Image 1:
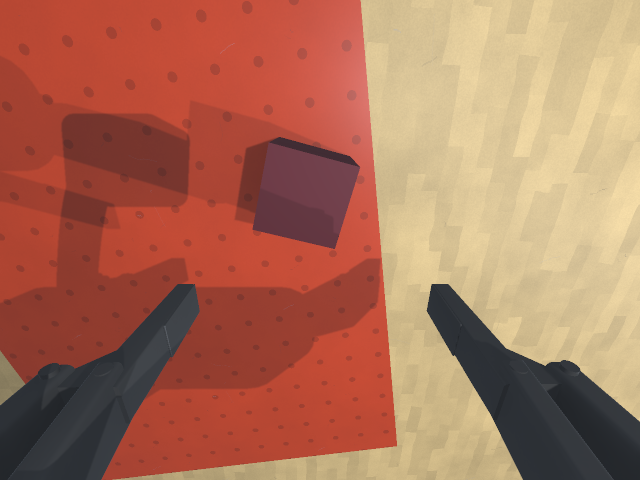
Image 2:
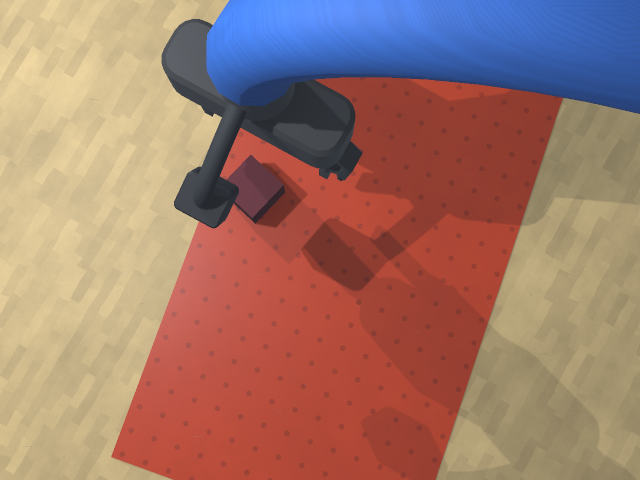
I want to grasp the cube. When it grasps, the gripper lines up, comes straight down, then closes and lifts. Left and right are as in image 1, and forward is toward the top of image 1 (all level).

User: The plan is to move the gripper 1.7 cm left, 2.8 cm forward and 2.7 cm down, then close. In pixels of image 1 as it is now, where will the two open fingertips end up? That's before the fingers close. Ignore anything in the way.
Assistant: (175, 220) and (385, 220)

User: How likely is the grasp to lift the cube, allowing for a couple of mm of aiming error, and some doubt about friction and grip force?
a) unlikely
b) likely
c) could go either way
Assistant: b
